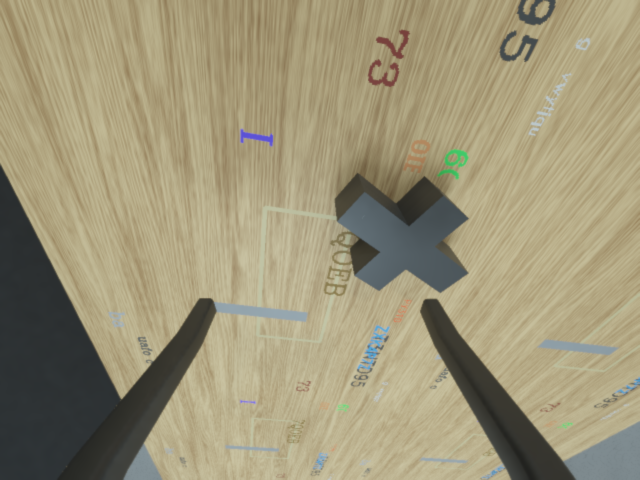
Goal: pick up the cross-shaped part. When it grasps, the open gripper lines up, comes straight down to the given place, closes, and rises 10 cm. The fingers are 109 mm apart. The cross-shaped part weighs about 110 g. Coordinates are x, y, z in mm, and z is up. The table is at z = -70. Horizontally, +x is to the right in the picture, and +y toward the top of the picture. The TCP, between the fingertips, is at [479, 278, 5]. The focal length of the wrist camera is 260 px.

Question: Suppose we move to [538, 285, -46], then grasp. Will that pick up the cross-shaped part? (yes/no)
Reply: yes

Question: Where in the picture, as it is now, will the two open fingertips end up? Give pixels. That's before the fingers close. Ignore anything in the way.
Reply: [325, 240] and [485, 241]
